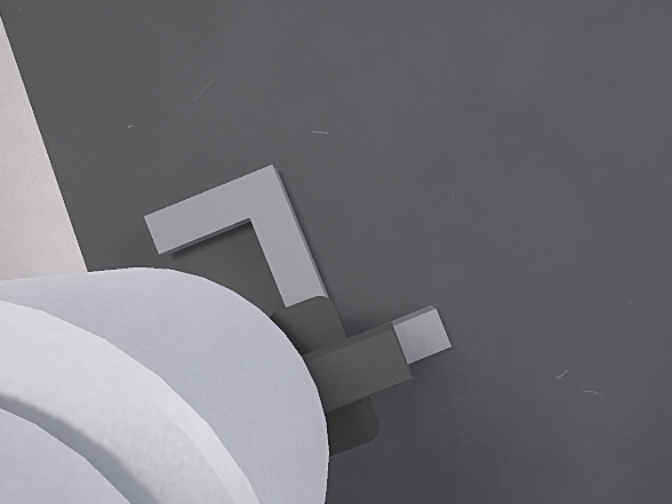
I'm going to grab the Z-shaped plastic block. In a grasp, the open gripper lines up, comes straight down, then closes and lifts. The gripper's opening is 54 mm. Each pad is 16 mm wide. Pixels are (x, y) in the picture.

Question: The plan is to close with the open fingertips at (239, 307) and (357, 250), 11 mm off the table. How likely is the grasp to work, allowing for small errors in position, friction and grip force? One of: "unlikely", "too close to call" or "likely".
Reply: too close to call
